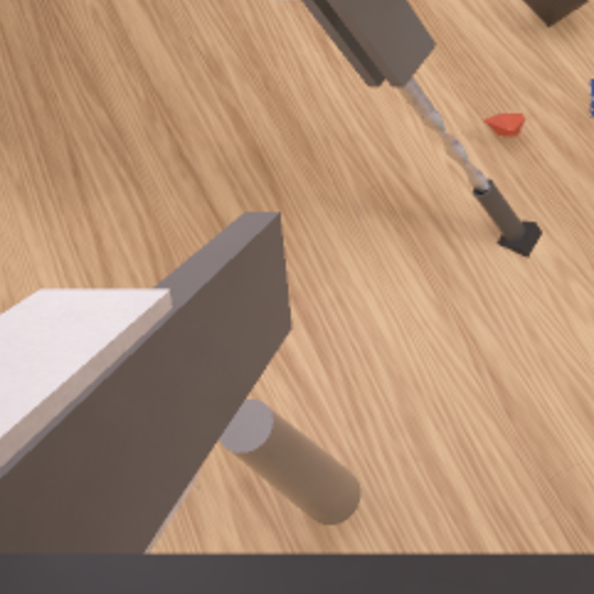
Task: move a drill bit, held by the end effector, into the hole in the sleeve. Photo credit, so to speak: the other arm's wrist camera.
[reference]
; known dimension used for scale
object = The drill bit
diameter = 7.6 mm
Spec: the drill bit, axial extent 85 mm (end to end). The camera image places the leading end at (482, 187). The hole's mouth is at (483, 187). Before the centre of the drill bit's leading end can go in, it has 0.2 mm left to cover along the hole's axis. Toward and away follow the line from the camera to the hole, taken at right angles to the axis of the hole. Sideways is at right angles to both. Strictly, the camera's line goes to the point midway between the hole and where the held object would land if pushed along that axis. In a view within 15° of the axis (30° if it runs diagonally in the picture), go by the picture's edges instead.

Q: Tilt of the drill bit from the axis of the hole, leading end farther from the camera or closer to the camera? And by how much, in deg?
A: 0°
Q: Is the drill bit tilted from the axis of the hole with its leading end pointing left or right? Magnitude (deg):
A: 0°
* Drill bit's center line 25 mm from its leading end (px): (453, 148)
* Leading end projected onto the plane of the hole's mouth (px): (482, 188)
